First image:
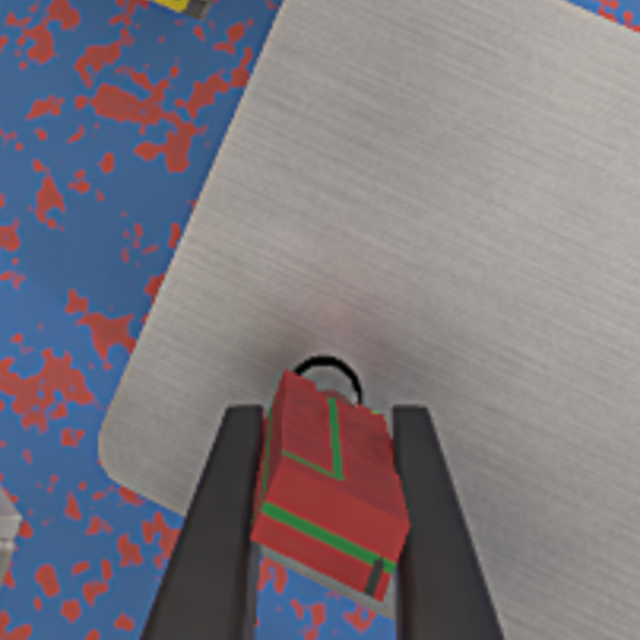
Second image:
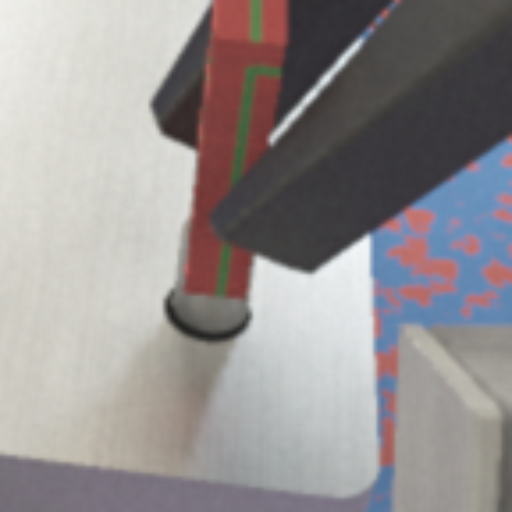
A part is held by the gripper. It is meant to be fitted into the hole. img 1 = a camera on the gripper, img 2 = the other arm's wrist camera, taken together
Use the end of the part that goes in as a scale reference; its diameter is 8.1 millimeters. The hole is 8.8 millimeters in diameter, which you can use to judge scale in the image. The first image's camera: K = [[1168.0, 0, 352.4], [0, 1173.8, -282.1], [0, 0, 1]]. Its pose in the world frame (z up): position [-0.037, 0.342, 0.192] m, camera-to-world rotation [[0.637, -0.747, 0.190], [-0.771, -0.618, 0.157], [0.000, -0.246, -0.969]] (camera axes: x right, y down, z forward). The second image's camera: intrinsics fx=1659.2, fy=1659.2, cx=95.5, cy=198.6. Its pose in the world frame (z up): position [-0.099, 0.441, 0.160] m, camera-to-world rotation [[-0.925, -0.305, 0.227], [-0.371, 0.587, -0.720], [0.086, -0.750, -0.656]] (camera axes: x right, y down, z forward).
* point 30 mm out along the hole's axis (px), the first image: (315, 499)
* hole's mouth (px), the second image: (207, 310)
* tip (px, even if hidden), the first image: (323, 402)
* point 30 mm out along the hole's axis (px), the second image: (248, 87)
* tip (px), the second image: (210, 307)
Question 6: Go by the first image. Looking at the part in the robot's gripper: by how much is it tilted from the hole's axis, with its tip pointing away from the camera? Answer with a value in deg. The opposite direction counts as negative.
1.4
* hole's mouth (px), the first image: (323, 399)
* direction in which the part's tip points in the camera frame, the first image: [-0.04, 0.27, 0.96]
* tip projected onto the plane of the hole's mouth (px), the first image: (323, 401)
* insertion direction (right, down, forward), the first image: [0.00, 0.25, 0.97]
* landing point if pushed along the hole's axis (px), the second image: (209, 309)
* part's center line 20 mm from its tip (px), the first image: (326, 460)
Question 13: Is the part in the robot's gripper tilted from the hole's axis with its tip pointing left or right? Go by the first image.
left
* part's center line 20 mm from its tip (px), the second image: (230, 159)
